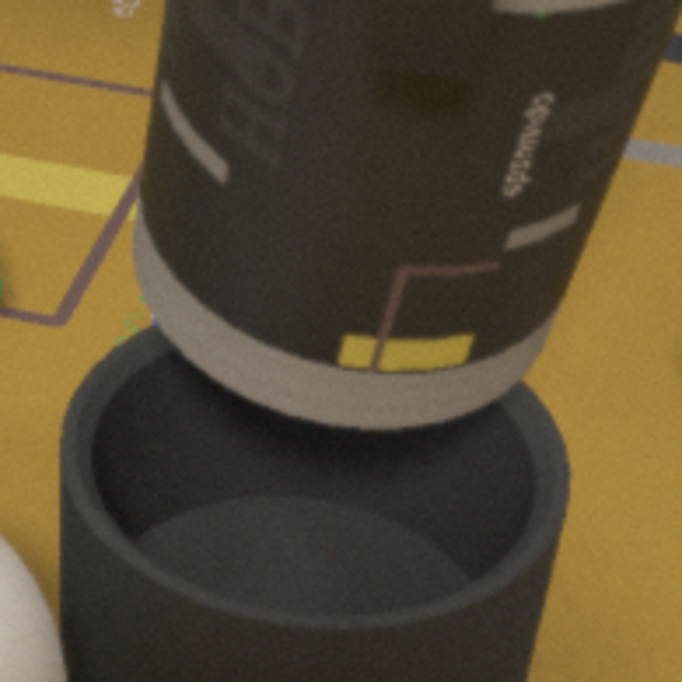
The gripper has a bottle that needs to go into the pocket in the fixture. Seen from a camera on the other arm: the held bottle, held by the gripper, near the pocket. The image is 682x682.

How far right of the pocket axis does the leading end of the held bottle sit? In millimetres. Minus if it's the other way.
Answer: 1.0
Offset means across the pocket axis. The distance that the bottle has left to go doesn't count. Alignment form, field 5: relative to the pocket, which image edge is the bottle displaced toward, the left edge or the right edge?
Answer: Right edge
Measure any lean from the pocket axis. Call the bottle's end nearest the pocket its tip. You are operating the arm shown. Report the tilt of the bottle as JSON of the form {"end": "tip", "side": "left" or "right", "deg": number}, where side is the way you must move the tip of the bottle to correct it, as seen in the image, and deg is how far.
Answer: {"end": "tip", "side": "right", "deg": 6}
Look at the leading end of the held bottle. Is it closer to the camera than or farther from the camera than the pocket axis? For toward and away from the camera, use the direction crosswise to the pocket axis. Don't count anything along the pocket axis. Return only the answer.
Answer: farther
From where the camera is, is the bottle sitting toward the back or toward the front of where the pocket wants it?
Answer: back
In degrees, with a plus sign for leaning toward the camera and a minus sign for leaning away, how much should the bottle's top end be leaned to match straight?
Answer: -10°
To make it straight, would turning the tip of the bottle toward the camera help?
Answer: Yes
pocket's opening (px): (314, 445)
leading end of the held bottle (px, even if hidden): (341, 274)
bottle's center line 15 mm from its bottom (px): (365, 186)
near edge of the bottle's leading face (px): (321, 420)
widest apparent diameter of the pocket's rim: 448 px
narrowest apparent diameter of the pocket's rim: 286 px
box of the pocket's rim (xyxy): [91, 313, 539, 603]
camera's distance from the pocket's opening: 23.0 cm
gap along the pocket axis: 16.3 mm
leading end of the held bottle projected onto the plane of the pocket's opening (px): (329, 377)
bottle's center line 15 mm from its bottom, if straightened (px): (353, 171)
